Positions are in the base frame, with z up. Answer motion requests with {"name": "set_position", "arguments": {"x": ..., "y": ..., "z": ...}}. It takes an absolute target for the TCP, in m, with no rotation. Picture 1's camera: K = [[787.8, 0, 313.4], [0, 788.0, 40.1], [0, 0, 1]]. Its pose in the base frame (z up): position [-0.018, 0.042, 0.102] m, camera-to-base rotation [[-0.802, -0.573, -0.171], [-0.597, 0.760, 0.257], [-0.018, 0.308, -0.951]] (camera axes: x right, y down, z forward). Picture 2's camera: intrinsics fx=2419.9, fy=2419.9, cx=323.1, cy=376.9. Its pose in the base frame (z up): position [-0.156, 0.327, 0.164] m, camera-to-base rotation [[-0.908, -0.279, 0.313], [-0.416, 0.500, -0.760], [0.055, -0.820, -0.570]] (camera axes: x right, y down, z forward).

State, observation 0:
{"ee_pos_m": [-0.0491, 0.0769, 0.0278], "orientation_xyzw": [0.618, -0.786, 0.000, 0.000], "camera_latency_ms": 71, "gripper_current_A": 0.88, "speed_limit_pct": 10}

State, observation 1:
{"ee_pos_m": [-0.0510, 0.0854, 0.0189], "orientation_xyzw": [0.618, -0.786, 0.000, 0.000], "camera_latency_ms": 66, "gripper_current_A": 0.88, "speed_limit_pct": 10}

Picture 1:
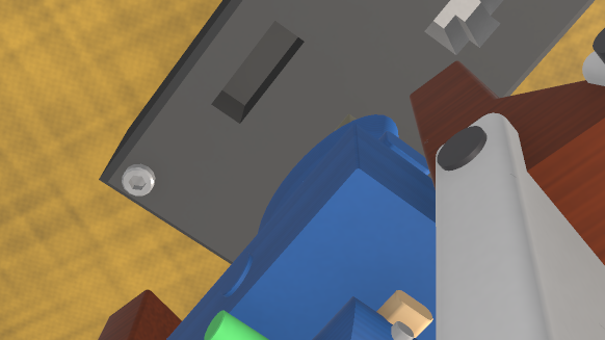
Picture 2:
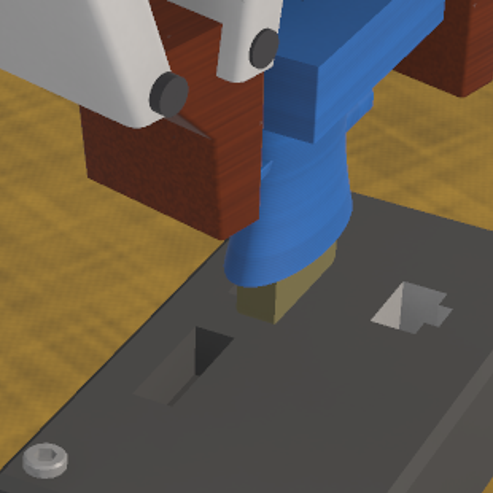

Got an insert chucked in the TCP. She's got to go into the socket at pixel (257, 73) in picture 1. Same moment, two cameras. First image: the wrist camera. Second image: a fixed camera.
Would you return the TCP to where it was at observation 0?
{"name": "set_position", "arguments": {"x": -0.0491, "y": 0.0769, "z": 0.0278}}

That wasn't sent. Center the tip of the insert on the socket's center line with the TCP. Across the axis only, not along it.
{"name": "set_position", "arguments": {"x": -0.0367, "y": 0.0857, "z": 0.0189}}

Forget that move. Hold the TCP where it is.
{"name": "set_position", "arguments": {"x": -0.0510, "y": 0.0854, "z": 0.0189}}
